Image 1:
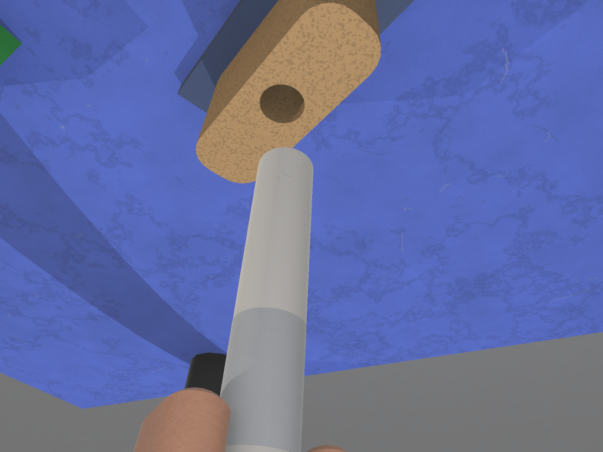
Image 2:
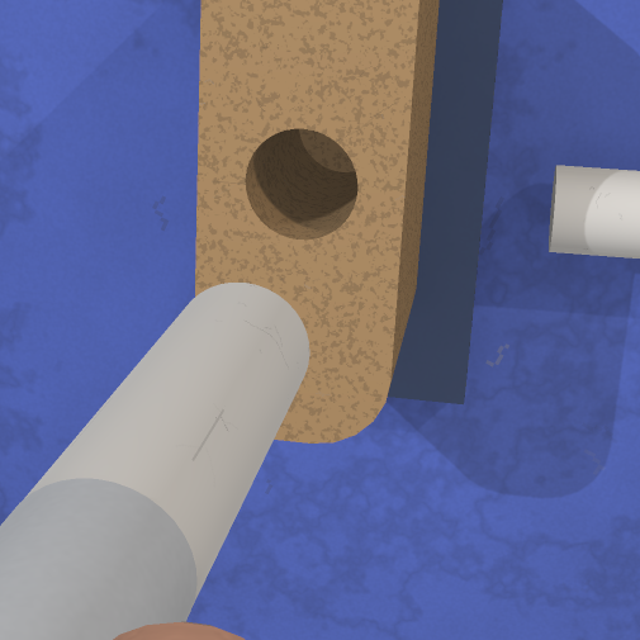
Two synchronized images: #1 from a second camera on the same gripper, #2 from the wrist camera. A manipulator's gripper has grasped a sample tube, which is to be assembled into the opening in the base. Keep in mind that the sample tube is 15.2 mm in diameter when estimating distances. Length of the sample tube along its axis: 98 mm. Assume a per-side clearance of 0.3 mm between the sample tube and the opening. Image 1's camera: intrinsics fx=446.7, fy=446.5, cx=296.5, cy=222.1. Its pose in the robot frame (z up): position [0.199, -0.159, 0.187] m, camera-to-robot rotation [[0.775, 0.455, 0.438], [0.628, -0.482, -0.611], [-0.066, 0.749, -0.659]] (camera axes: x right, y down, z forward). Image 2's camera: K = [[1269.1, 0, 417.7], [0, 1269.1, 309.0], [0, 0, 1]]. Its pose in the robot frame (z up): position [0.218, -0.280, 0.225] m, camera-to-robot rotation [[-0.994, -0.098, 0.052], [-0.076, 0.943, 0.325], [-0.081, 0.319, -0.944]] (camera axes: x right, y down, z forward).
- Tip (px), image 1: (286, 166)
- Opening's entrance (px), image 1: (282, 104)
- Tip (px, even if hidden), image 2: (244, 344)
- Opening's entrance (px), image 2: (301, 185)
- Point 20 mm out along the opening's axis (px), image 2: (274, 221)
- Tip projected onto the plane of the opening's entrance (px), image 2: (304, 245)
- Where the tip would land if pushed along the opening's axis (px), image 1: (296, 86)
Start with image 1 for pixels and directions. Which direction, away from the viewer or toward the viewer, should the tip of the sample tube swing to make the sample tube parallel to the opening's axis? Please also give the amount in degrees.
0.3 degrees away
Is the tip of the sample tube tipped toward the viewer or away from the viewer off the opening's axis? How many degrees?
0.3 degrees toward
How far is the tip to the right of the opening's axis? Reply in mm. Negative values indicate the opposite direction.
4
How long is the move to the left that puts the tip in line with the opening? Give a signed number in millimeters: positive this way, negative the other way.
4
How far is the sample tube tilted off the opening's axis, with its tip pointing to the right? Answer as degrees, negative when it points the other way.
-0.7
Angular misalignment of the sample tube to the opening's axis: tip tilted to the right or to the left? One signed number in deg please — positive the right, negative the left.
-0.7
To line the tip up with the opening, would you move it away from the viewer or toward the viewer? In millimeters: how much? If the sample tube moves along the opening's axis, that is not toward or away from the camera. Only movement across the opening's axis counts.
8 mm away
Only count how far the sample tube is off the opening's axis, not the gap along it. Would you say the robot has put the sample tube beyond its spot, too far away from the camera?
No
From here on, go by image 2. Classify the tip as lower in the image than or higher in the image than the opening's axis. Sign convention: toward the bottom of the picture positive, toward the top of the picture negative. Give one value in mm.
9
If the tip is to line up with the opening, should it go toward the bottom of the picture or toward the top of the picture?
Up
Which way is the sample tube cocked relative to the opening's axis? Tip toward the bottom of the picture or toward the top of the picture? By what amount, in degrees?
0.0 degrees
